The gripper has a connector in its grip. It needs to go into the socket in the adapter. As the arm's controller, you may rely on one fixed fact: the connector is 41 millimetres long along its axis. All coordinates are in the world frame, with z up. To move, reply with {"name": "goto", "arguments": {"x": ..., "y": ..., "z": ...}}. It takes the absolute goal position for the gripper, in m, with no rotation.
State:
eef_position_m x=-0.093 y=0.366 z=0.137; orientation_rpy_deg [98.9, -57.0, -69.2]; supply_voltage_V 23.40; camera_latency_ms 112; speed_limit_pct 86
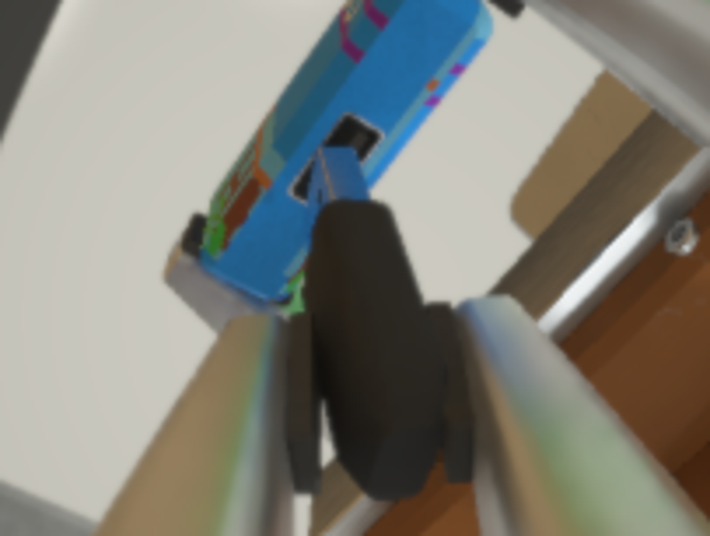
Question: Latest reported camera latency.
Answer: 112 ms
